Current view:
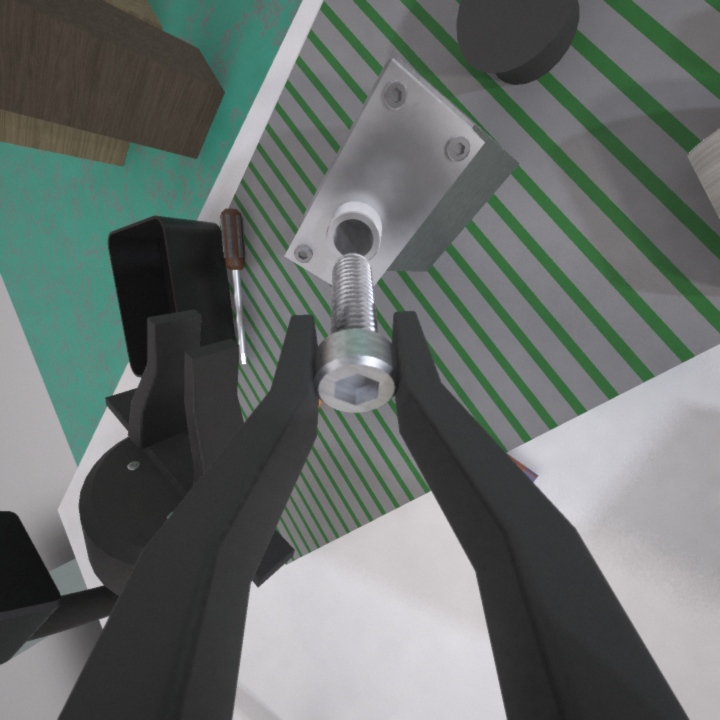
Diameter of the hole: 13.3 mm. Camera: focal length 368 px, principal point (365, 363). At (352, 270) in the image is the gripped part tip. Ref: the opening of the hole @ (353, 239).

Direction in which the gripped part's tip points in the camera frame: [-0.05, -0.72, 0.69]
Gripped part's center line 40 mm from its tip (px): (355, 367)
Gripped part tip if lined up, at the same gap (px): (348, 261)
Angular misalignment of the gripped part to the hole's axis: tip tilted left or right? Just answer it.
Left
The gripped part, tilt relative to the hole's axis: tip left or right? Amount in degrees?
Left, 7.9°
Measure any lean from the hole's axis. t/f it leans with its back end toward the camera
false
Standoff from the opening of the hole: 16.4 mm
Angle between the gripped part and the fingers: 0.0°
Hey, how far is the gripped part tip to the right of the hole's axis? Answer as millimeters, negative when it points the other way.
1.7
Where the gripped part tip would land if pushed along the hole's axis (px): (356, 247)
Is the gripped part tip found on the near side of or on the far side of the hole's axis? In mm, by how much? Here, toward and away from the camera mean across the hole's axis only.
Far side, 2.5 mm
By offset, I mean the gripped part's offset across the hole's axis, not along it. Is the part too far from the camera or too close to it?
Too far from the camera, by 2.5 mm.
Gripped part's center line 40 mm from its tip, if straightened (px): (333, 353)
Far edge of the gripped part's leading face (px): (348, 285)
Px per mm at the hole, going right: 3.1
